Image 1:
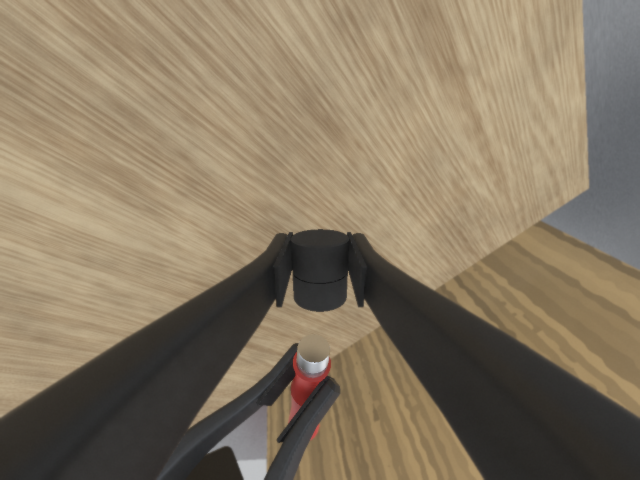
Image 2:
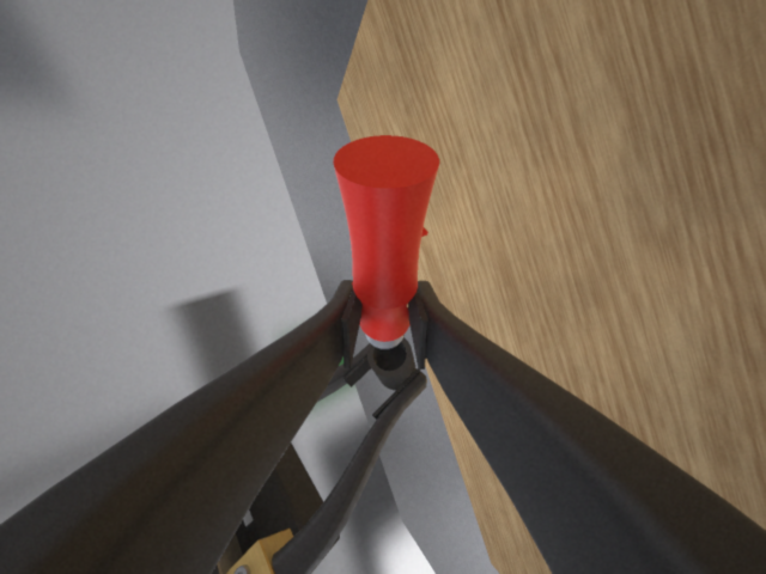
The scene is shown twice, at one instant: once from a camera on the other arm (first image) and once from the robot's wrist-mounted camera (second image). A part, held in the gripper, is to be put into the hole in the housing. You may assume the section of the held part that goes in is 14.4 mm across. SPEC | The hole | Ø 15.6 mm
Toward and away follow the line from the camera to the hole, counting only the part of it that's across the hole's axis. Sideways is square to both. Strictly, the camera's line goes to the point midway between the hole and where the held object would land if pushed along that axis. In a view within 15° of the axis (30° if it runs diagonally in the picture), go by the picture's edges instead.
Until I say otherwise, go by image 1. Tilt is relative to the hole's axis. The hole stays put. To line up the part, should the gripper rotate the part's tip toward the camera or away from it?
Rotate the tip 9° away from the camera.

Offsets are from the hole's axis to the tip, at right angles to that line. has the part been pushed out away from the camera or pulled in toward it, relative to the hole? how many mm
pushed out away from the camera, 0.8 mm

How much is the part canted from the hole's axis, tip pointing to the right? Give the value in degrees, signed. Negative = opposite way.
6

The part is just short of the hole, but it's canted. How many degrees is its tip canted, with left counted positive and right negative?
-6°

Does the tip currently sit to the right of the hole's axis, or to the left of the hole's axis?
left

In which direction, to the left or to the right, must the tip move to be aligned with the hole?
right
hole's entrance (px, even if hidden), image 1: (320, 295)
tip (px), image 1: (314, 347)
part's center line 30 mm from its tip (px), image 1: (308, 387)
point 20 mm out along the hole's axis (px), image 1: (320, 336)
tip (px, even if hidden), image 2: (384, 331)
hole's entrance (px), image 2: (389, 353)
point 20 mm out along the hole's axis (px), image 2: (381, 335)
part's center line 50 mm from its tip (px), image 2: (385, 221)
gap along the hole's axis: 26.6 mm
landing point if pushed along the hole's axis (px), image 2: (395, 356)
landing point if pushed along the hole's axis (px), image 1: (313, 294)
